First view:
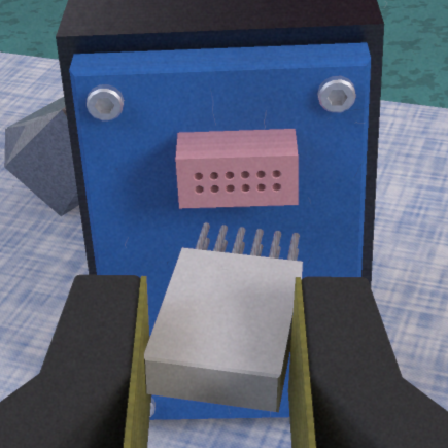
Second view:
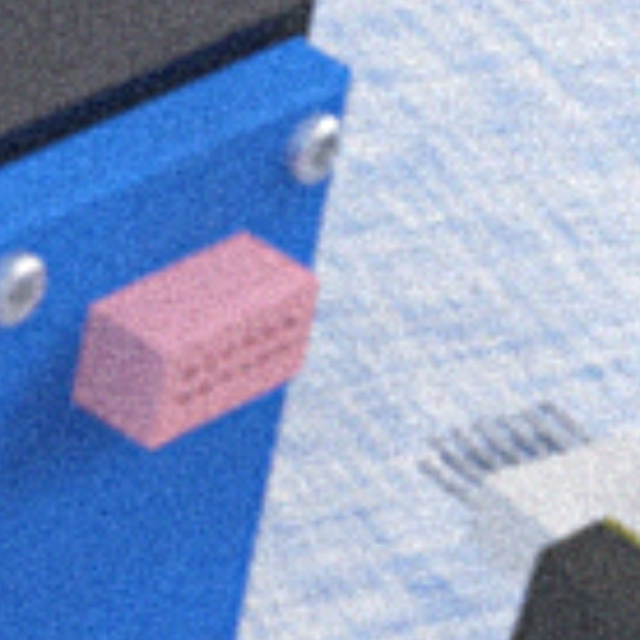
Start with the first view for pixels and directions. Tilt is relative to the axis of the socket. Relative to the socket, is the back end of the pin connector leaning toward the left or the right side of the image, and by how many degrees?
Toward the left side, 10 degrees
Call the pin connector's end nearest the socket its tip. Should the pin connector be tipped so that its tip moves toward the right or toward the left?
Its tip should move toward the left.
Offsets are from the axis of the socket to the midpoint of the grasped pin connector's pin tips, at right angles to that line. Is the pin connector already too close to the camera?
Yes
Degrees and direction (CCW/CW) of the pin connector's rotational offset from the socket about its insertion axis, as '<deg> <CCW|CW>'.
3 CW
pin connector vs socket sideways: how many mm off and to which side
1.8 mm, right
